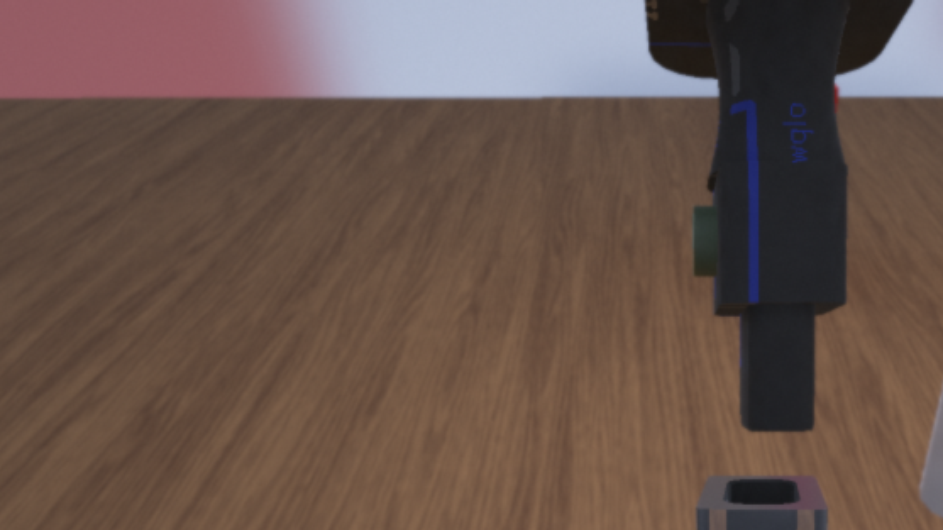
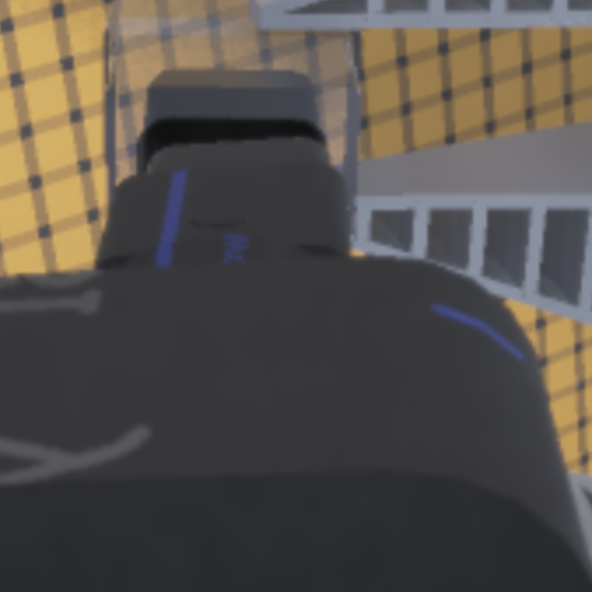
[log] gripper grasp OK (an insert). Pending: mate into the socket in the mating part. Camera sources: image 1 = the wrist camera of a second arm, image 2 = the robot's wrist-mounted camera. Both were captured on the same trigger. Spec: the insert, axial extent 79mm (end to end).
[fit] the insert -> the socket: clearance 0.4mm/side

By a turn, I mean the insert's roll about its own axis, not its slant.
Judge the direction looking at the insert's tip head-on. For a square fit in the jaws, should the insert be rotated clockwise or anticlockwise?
anticlockwise
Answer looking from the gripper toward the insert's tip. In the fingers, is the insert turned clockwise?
no
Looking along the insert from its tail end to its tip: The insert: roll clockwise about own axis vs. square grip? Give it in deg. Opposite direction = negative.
-6.1
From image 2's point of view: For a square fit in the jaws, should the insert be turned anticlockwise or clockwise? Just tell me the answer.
clockwise
